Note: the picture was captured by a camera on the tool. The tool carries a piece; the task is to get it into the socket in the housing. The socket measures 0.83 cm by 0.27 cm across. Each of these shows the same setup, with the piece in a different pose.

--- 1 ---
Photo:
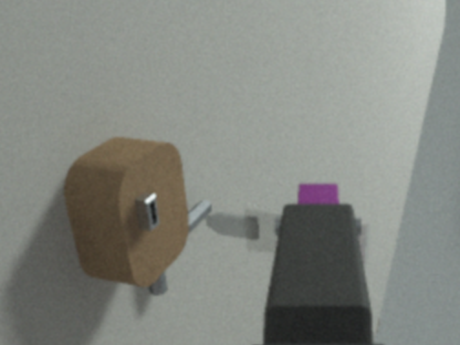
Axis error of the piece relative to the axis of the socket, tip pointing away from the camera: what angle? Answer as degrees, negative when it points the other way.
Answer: 0

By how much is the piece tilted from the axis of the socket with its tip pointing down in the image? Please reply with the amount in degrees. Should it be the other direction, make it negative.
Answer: 0

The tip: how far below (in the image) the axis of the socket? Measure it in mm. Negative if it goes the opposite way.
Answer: 0

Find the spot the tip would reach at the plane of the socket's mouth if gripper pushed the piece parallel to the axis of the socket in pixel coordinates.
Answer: (153, 213)

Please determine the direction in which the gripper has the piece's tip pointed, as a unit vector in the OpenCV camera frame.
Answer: [-0.96, -0.14, 0.25]

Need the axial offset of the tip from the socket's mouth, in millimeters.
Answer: 20

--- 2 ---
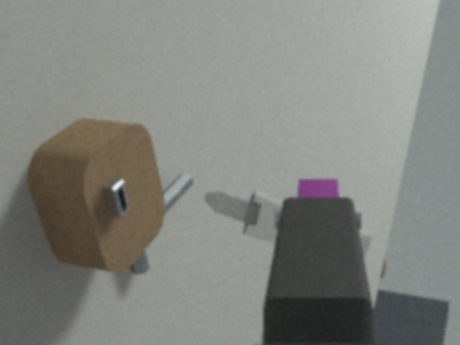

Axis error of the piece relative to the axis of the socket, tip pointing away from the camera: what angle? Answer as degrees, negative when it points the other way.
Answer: -10

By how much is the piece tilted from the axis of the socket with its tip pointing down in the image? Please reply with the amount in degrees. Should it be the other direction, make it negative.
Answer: -12

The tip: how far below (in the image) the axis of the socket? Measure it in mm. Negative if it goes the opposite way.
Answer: -5

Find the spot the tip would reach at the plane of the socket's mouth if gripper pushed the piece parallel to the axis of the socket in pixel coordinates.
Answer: (126, 185)

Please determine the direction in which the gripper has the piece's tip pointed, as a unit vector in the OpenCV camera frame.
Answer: [-0.94, -0.34, 0.08]

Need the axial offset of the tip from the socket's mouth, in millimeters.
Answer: 29

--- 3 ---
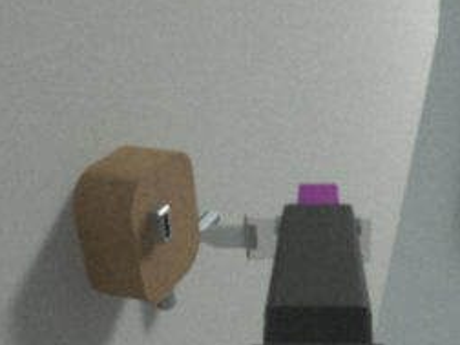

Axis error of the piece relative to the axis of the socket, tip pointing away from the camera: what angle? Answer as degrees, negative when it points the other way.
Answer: -8

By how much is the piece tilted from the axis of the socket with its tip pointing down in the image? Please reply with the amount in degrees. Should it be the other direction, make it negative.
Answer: 7

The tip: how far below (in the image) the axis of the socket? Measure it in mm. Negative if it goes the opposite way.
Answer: 2

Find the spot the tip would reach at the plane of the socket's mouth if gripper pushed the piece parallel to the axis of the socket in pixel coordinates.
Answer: (167, 231)

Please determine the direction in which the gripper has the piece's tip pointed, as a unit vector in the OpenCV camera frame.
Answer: [-1.00, -0.02, 0.09]

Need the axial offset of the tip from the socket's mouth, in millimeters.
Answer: 12

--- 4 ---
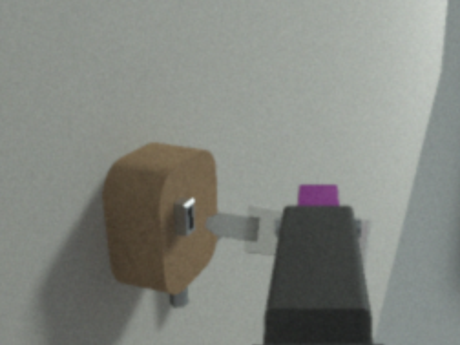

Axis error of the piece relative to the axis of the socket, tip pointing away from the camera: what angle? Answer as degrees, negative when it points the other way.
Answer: 1

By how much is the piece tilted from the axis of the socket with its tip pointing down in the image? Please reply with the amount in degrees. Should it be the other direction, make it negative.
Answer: 2

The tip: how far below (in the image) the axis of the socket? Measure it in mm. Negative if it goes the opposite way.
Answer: 1

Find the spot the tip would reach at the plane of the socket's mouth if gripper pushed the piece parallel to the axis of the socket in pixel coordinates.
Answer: (189, 219)

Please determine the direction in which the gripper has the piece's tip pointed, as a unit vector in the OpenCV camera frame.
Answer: [-0.96, -0.13, 0.25]

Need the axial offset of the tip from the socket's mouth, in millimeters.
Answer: 6

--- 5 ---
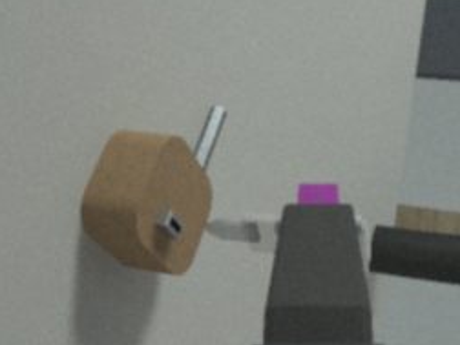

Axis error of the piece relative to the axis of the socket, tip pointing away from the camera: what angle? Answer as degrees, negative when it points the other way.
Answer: 0

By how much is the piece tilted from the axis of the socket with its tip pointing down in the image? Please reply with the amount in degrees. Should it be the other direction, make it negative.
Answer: 4

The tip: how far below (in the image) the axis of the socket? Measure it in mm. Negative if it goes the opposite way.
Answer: -1

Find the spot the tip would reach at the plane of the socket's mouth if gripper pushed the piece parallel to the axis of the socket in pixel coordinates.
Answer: (174, 223)

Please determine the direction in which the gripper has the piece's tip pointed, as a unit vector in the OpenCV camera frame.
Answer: [-0.96, -0.08, 0.26]

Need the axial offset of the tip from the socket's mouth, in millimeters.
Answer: 12

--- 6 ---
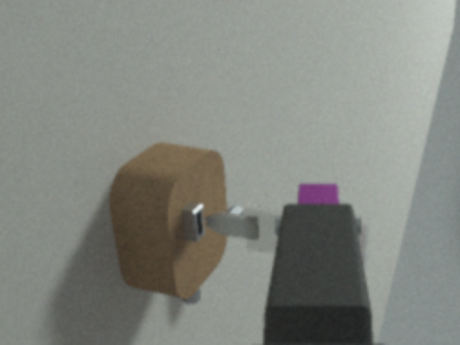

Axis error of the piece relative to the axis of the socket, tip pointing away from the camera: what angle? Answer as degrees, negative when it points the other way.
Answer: 1

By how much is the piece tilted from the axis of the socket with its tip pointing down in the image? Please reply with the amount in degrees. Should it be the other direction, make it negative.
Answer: 1

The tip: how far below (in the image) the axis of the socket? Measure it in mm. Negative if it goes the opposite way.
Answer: -1

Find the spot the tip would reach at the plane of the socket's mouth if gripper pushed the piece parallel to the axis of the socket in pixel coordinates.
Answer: (202, 220)

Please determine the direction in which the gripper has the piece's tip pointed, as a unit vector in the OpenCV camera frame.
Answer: [-0.96, -0.14, 0.25]

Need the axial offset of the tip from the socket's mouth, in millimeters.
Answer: 1

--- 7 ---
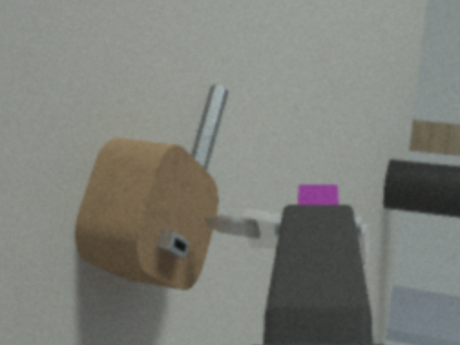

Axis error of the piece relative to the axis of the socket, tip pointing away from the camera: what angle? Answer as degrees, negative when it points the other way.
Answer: 0

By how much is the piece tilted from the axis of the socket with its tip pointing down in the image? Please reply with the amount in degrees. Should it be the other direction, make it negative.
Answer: 0

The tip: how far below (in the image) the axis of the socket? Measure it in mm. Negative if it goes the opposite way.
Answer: -9

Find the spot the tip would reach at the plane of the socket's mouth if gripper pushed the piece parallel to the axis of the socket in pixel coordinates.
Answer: (203, 221)

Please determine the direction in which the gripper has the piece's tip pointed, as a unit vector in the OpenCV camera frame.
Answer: [-0.96, -0.14, 0.25]

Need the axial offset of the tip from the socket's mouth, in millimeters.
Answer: 1

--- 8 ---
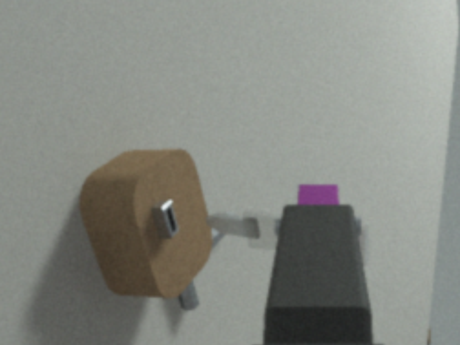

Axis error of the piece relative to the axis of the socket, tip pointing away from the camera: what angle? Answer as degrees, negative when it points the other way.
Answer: -4

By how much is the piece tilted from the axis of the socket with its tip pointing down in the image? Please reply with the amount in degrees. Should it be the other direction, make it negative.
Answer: -7

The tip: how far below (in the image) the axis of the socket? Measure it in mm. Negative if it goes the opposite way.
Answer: 0

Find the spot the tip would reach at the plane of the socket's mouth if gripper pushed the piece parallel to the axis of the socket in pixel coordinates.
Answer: (177, 220)

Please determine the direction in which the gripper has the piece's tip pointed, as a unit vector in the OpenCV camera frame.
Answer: [-0.96, -0.14, 0.25]

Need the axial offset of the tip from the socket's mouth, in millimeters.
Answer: 11
